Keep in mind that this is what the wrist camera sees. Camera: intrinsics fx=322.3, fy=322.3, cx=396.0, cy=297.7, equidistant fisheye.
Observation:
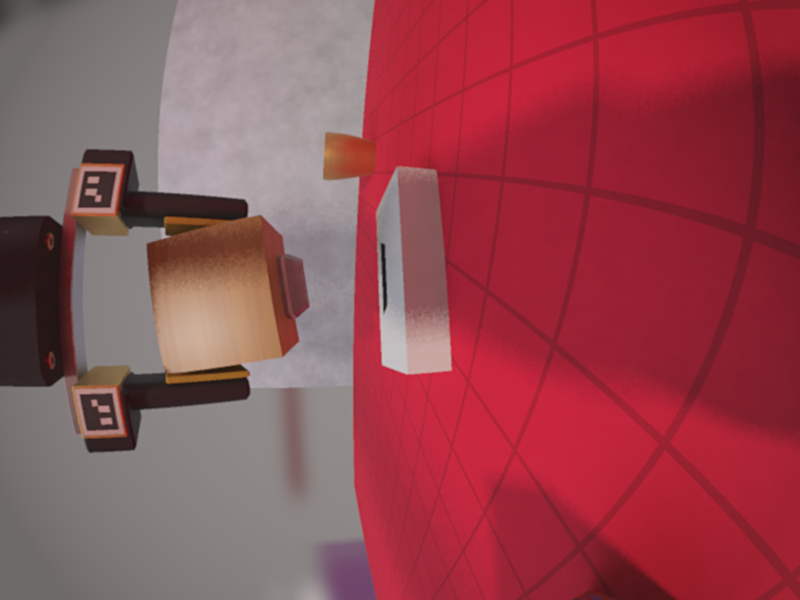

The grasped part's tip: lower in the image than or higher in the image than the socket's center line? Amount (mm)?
lower, 2.1 mm
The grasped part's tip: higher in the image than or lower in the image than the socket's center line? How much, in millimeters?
lower, 2.1 mm
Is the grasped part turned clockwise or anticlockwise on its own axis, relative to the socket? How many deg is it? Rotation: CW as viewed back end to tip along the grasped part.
clockwise, 7°
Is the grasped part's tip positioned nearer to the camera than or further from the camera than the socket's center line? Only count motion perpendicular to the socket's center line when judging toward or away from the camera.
further
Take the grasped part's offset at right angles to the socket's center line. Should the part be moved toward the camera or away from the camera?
toward the camera
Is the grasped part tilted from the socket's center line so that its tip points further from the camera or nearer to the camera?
nearer
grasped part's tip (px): (305, 282)
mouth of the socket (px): (384, 276)
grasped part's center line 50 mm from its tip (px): (186, 305)
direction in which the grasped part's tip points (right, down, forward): [0.97, -0.17, 0.15]
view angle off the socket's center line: 79°
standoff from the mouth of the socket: 28.4 mm
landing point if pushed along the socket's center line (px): (380, 281)
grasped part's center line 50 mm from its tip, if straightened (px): (180, 285)
